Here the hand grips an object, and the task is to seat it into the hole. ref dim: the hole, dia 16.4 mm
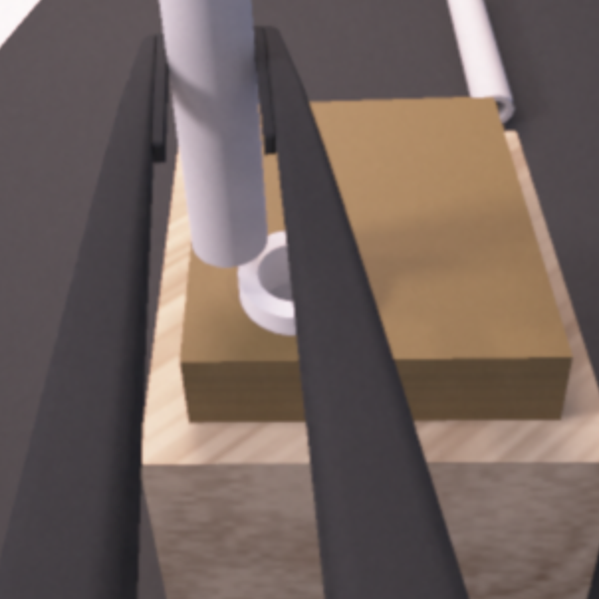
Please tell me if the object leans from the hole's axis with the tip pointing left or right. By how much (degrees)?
0°
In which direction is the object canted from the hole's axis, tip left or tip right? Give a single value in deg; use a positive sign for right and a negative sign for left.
0
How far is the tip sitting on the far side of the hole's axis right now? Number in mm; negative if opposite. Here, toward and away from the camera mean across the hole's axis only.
3.5
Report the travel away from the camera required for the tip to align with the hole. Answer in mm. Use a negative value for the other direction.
-3.5
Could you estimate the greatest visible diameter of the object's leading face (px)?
76
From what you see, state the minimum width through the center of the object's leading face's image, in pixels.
55
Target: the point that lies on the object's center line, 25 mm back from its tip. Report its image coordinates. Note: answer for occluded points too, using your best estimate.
[220, 146]
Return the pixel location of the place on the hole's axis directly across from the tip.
[295, 246]
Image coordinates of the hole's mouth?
[296, 271]
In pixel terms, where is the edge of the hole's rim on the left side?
[257, 274]
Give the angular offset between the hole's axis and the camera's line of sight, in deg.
43
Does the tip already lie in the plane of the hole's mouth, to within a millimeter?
no
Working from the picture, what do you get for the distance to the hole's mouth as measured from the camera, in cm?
21.1 cm
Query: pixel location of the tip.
[230, 239]
